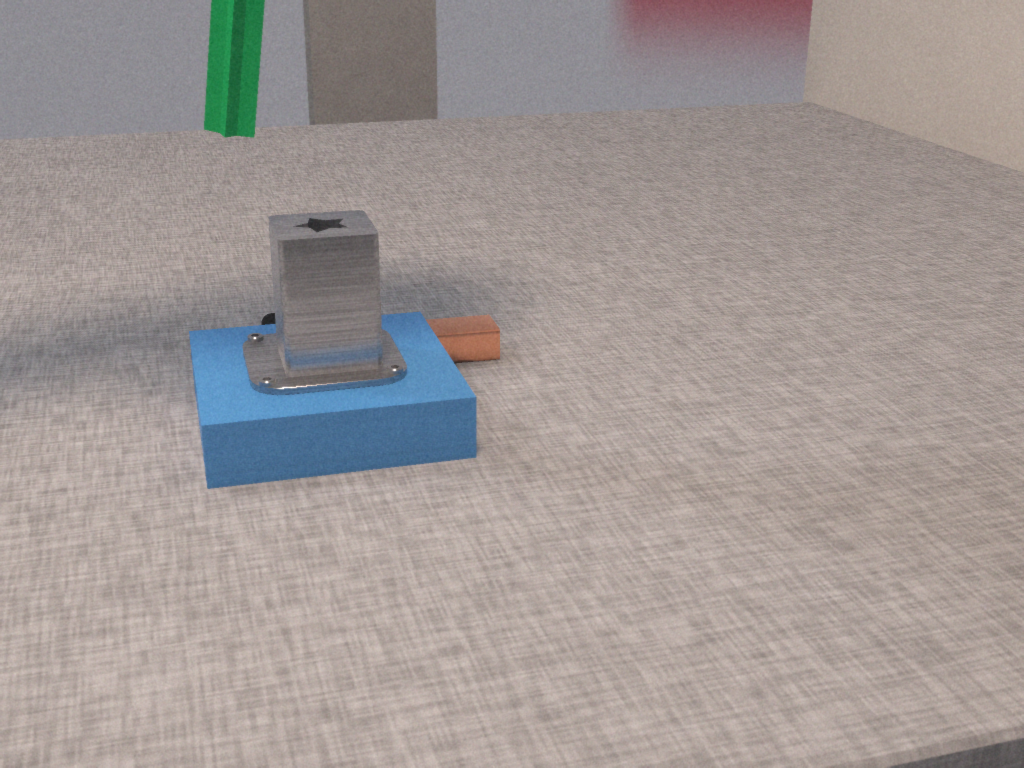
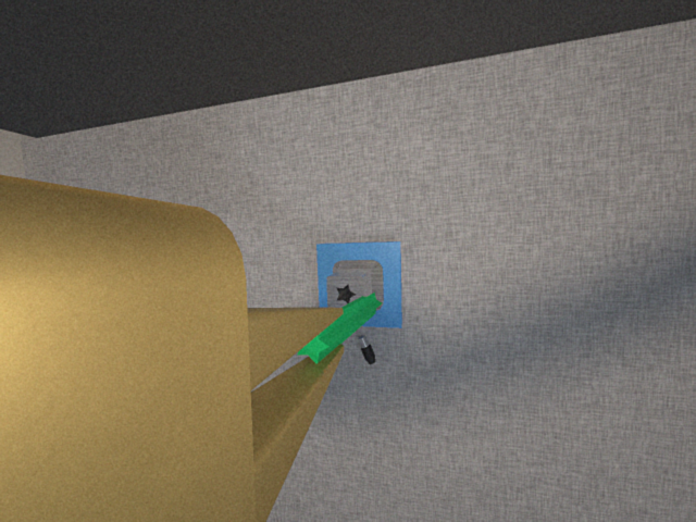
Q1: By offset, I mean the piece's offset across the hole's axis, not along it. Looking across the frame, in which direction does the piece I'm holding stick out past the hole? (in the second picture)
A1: To the right.
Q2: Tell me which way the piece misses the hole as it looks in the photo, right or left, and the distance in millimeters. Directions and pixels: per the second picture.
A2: Right, 29 millimeters
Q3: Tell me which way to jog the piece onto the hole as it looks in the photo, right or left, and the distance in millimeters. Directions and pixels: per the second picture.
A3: Left, 29 millimeters
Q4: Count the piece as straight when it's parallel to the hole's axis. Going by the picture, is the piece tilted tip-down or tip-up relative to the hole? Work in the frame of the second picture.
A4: tip-down
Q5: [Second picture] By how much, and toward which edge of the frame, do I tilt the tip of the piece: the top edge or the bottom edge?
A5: 3° toward the top edge
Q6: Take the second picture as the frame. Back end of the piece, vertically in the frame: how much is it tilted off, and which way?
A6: 3°, up
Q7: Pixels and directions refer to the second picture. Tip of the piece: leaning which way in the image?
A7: Right
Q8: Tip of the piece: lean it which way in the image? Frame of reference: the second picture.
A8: Left
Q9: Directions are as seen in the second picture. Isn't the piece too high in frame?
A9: Yes
